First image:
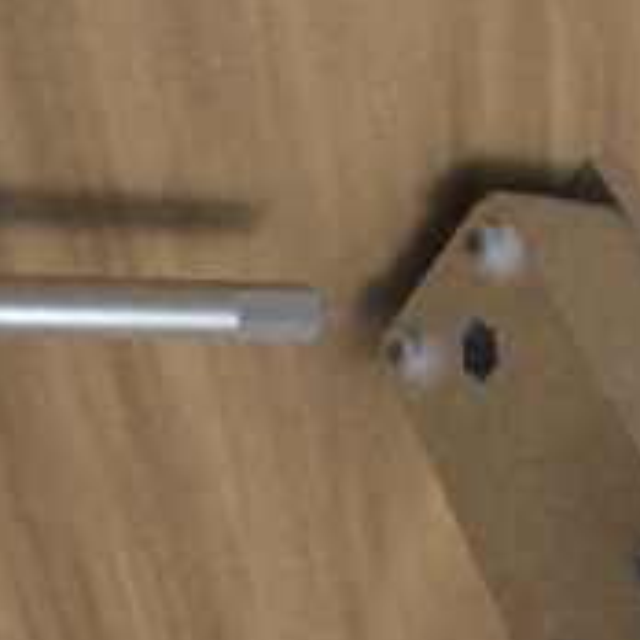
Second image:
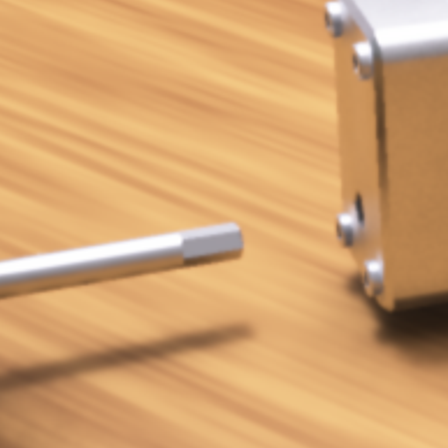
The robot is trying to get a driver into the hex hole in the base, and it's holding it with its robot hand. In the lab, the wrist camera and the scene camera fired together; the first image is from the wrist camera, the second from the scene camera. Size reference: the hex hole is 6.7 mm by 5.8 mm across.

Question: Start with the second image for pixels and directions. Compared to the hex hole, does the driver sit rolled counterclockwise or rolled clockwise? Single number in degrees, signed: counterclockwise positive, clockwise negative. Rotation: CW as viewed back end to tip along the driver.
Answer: 0
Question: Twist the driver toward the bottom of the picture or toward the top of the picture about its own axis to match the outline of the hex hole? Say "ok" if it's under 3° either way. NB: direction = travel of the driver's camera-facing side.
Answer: ok
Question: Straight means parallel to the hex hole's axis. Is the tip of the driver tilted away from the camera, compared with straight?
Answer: Yes
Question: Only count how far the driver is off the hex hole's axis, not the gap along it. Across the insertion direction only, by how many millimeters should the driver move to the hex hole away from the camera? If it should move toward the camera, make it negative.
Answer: -2 mm
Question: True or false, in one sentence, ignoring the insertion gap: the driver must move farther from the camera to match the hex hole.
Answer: False, it must not move farther from the camera.
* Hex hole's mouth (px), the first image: (477, 350)
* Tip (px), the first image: (311, 311)
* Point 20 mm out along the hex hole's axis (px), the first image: (314, 333)
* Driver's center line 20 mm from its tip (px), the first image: (134, 307)
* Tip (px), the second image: (239, 240)
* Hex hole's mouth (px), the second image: (359, 209)
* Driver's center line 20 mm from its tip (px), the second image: (116, 261)
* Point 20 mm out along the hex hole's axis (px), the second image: (237, 228)
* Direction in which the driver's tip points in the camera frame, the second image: [0.90, -0.15, 0.40]
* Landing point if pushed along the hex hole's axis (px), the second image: (359, 221)
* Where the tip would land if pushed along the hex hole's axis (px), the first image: (470, 328)
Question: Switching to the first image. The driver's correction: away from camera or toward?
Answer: Toward the camera.
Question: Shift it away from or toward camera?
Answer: Toward
